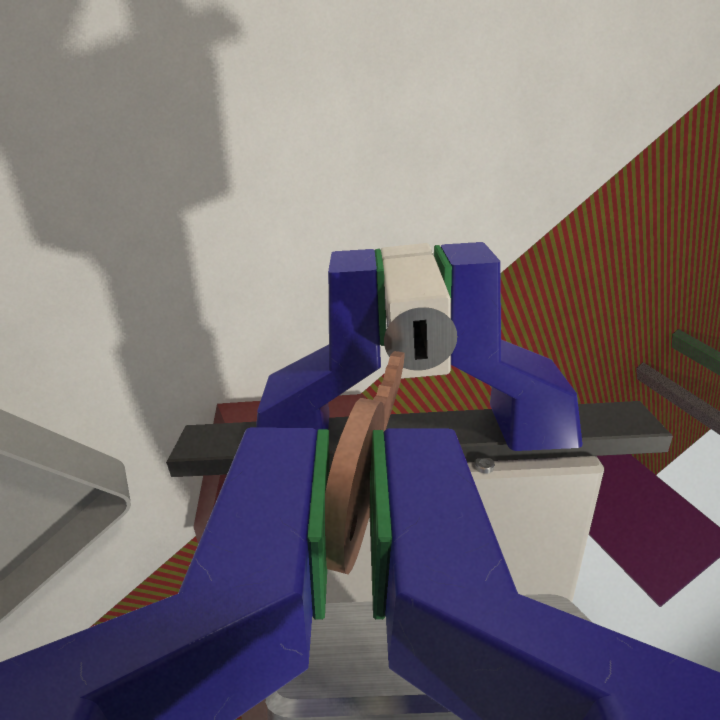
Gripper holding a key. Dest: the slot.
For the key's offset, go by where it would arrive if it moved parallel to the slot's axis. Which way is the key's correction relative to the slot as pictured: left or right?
Right
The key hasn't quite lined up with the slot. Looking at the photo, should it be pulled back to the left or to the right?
It should be pulled back to the right.
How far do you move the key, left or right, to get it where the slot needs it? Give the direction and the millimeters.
4.6 mm right
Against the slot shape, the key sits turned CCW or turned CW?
CW
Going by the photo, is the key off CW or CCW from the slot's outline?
It's off 7° CW.
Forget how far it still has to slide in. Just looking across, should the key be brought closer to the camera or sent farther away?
closer
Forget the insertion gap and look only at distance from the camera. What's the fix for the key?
Move it toward the camera.
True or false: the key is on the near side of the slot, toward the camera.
False
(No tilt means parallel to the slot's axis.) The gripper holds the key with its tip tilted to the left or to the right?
The tip is tilted to the right.
